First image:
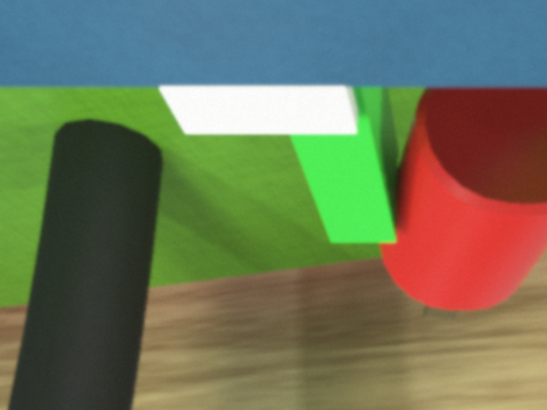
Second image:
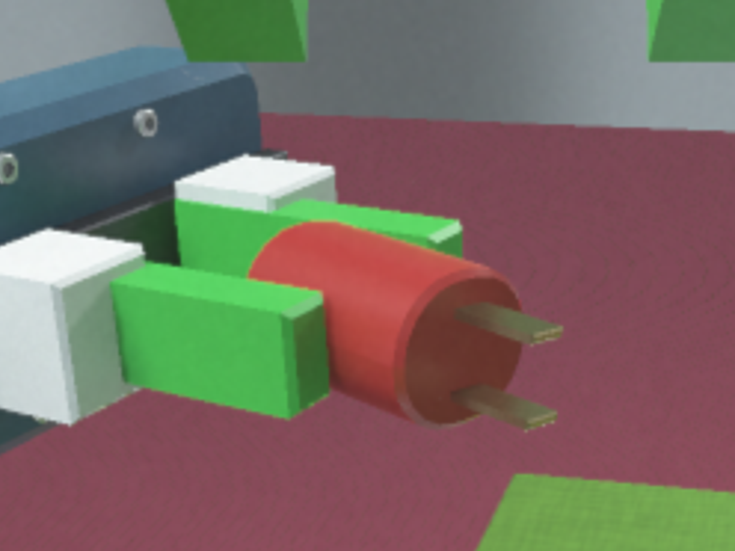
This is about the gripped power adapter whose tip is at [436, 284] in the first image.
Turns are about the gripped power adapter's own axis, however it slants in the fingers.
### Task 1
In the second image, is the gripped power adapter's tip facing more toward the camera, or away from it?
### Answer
toward
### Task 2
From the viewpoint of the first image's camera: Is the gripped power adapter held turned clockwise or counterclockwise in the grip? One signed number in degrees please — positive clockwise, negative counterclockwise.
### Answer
-5
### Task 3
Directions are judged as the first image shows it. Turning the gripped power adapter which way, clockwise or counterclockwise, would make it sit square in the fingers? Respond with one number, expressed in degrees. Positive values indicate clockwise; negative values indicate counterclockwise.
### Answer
5
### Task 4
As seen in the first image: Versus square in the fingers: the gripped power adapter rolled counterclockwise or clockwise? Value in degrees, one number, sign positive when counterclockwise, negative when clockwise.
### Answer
5
